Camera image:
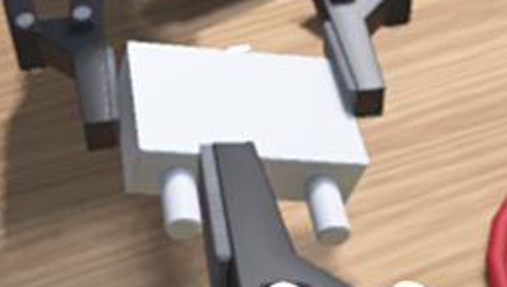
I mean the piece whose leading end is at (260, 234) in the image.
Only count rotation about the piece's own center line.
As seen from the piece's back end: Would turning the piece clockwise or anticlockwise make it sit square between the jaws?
Clockwise
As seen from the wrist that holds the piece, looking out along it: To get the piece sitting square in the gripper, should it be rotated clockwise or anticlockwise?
Clockwise
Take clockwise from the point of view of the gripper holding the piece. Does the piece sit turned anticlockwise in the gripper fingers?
Yes
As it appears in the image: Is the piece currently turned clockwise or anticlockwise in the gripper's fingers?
Clockwise
